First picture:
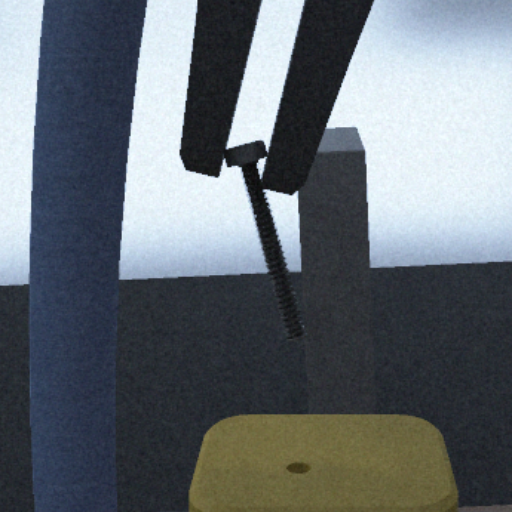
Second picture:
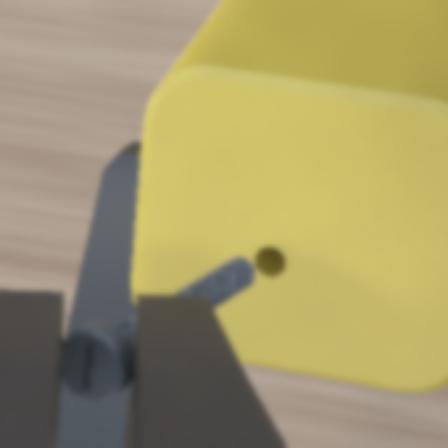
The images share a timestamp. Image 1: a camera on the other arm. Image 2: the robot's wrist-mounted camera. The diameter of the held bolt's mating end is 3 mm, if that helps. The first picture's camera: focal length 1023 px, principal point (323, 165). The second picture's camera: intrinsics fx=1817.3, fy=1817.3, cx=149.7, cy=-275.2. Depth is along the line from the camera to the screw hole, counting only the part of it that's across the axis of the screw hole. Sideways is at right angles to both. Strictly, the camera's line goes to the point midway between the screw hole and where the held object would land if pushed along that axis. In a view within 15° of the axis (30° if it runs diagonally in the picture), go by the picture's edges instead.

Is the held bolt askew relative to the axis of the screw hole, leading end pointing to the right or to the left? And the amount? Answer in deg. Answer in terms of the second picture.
16° right
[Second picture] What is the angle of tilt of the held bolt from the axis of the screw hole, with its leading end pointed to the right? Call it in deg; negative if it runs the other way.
+16
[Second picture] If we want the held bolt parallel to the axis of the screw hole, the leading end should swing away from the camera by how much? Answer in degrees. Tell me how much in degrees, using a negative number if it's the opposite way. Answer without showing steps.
0
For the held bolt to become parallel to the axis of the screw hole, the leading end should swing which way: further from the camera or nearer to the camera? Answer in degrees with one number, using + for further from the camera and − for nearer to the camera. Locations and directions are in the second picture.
0
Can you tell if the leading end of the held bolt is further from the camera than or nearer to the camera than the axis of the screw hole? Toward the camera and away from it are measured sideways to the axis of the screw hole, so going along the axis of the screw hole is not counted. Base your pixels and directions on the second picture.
Nearer
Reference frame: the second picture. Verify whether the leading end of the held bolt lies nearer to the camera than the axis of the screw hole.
Yes
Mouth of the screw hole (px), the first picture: (298, 467)
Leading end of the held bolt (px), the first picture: (296, 338)
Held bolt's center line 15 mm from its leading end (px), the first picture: (267, 232)
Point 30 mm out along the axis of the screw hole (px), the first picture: (297, 247)
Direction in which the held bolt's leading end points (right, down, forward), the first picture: [0.26, 0.96, 0.07]
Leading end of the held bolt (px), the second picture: (241, 271)
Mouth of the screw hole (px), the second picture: (270, 261)
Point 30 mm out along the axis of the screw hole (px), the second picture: (208, 409)
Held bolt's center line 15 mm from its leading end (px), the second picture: (163, 320)
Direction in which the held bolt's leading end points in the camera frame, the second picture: [0.47, 0.00, 0.88]
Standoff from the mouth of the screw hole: 15.9 mm
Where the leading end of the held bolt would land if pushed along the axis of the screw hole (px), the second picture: (271, 205)
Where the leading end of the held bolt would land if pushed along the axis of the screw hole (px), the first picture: (297, 448)
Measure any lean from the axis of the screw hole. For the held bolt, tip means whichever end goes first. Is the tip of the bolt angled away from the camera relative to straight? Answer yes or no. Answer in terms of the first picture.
no
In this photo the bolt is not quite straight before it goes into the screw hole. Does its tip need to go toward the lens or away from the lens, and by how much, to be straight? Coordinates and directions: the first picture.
Away from the lens, 6°
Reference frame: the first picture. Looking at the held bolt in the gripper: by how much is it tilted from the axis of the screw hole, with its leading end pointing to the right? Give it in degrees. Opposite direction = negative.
+15
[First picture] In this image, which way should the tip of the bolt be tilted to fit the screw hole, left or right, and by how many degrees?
Left, 15 degrees
